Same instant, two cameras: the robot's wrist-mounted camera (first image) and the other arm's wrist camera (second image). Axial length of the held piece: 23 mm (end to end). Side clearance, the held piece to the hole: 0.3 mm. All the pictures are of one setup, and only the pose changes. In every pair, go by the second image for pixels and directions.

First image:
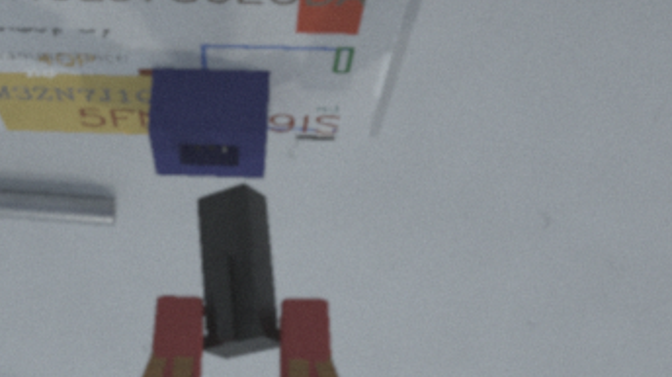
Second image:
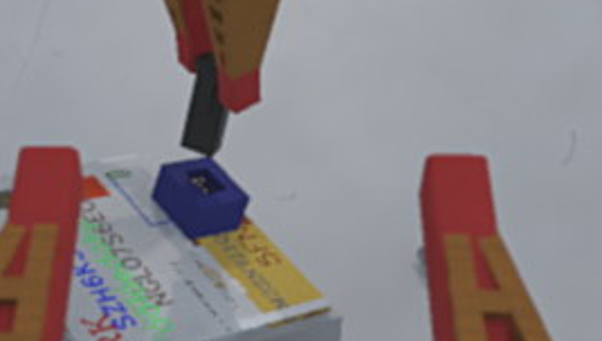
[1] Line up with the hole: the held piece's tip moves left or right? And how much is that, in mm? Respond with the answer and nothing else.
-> Right, 4 mm
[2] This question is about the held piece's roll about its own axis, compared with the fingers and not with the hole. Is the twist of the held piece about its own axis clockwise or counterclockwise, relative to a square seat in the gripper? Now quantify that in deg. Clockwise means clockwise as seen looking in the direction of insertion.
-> Counterclockwise, 31°
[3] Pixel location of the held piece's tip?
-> [200, 148]
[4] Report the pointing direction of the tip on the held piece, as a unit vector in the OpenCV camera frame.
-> [-0.19, 0.87, 0.46]

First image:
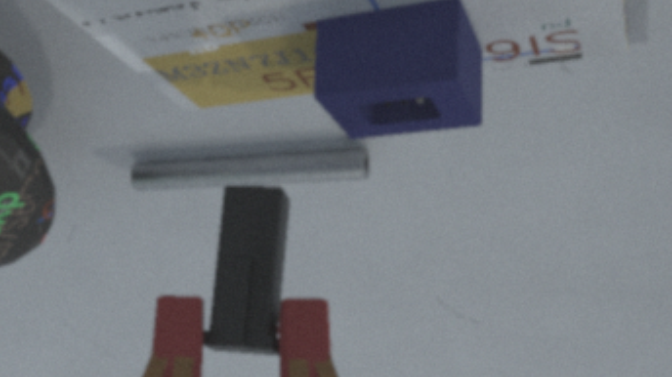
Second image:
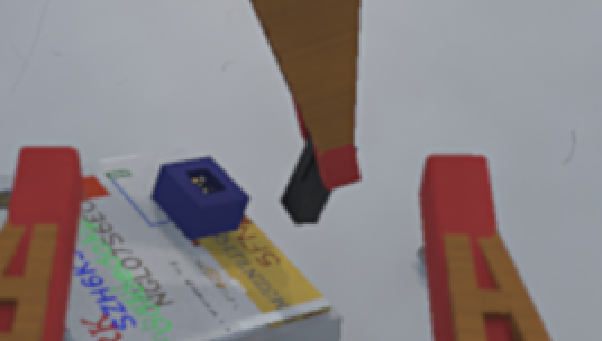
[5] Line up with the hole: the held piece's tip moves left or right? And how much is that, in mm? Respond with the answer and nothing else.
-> Left, 23 mm
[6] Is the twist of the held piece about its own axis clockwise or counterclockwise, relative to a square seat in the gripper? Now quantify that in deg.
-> Counterclockwise, 14°
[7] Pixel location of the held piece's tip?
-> [297, 213]
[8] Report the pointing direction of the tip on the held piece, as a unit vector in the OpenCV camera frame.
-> [-0.29, 0.78, 0.56]
